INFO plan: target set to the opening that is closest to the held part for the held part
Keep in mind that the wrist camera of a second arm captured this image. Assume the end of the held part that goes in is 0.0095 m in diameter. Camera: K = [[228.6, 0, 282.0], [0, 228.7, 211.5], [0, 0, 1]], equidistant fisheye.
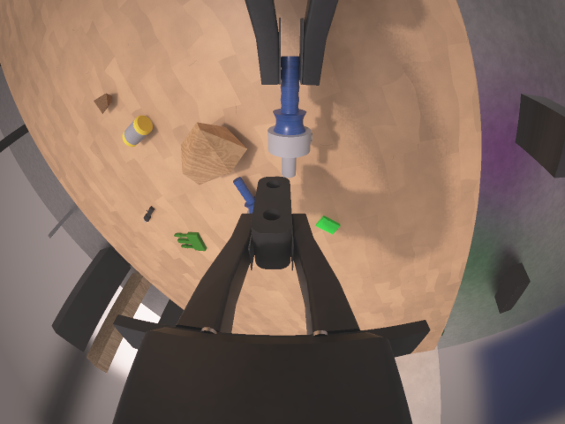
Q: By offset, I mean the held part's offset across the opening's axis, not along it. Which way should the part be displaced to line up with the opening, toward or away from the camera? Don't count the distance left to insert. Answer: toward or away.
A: toward
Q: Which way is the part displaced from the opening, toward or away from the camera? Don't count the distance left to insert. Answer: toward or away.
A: away
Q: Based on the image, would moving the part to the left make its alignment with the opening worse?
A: No
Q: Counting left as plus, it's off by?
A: -10 mm
